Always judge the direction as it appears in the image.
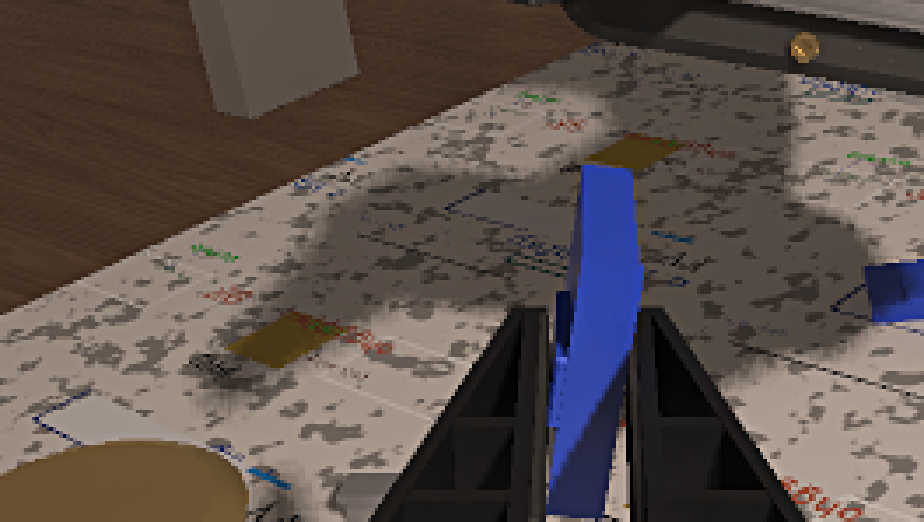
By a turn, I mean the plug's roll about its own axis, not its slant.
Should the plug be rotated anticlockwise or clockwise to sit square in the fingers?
anticlockwise
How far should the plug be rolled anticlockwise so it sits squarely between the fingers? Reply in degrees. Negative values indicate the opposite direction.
8
